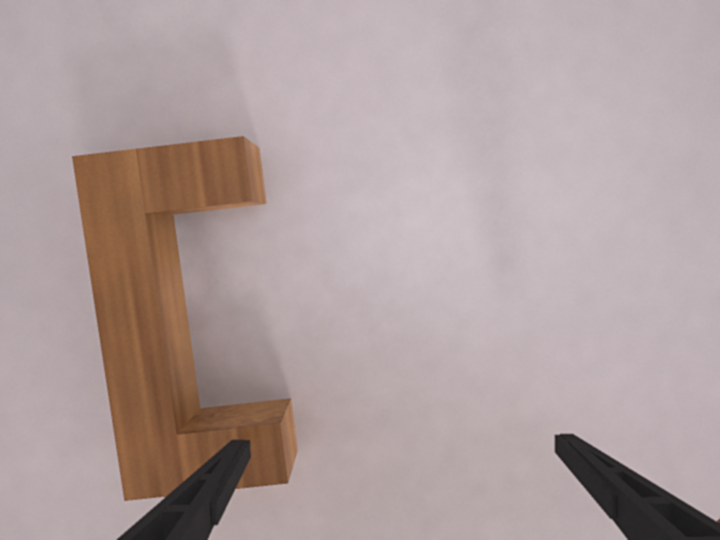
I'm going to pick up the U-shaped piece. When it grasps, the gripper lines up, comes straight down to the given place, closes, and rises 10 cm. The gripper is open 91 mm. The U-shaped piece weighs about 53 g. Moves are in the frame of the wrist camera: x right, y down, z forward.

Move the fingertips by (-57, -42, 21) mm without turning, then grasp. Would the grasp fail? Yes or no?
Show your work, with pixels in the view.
Open fingertips: (94, 304) and (363, 299)
Their height above the table: 9 mm
Way in: clear.
The fingers overlap it by 17 mm from their tips.
Width at the pads: 19 mm
Once gripped, the pads press on it about 5° from head-on.
Weight: about 53 g
Center of mass: (175, 318), 11 mm horizontally from the middle of where it's gripped
The pads can hold that.
Answer: No
